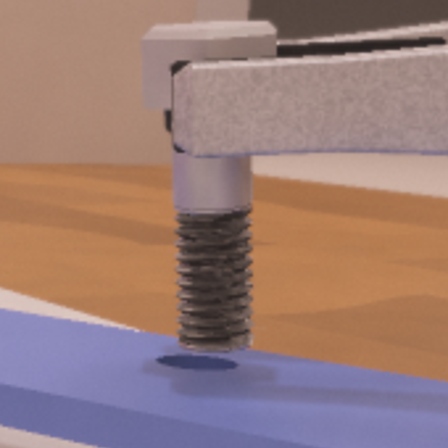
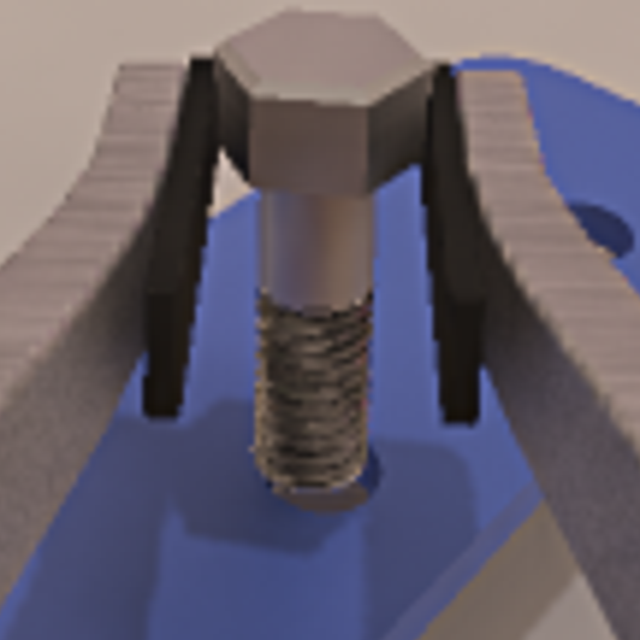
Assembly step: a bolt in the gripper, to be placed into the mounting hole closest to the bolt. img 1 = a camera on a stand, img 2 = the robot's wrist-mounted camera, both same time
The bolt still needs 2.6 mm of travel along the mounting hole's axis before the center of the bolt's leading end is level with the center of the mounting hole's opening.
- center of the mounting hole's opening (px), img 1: (197, 362)
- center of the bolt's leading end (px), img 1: (215, 344)
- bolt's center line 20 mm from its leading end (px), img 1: (212, 185)
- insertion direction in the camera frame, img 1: [-0.05, 0.97, 0.25]
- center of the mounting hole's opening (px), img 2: (321, 466)
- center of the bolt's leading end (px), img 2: (310, 458)
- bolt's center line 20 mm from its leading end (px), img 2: (316, 253)
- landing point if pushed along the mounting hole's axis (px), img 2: (307, 482)
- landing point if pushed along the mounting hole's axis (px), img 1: (213, 364)
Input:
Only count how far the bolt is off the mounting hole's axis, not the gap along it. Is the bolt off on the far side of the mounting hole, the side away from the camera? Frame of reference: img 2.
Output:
No
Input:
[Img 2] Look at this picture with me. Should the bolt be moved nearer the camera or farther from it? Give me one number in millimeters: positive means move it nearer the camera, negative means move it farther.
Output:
-2 mm
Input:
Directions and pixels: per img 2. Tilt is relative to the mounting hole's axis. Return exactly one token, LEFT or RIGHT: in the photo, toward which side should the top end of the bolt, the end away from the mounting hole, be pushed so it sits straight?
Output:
RIGHT
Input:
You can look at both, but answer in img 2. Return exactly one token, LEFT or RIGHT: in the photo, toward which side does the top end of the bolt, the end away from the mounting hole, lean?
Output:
LEFT
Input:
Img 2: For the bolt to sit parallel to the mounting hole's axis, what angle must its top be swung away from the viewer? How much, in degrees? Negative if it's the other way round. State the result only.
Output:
-5
